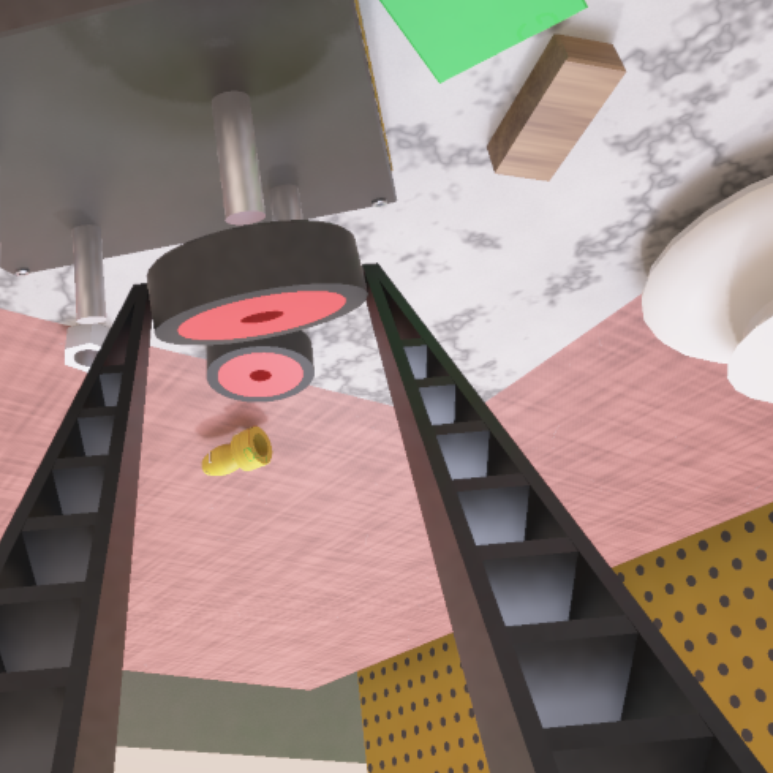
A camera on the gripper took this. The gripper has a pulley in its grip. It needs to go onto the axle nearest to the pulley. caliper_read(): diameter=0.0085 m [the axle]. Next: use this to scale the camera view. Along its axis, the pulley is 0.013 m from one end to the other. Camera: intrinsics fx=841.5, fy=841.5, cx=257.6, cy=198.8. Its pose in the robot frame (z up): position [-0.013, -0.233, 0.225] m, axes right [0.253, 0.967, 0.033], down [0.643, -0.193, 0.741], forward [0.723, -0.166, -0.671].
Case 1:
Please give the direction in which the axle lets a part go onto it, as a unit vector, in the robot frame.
[-0.38, 0.00, -0.93]

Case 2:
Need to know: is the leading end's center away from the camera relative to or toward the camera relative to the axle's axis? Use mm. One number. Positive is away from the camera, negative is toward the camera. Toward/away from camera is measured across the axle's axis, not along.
0

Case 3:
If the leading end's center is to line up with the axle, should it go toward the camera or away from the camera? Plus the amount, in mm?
0 mm

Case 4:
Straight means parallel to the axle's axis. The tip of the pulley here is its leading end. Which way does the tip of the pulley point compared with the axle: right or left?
Left

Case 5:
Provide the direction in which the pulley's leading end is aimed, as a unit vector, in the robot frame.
[-0.38, -0.05, -0.92]

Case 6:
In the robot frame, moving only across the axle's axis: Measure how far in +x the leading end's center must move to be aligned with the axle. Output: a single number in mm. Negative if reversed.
0
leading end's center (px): [251, 257]
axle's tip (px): [245, 218]
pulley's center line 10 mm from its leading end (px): [259, 304]
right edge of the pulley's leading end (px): [353, 238]
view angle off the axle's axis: 71 degrees
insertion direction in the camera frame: [-0.13, -0.93, 0.35]
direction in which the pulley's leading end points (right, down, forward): [-0.18, -0.92, 0.35]
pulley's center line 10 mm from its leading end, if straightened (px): [257, 304]
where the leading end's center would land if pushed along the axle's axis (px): [246, 218]
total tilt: 3 degrees
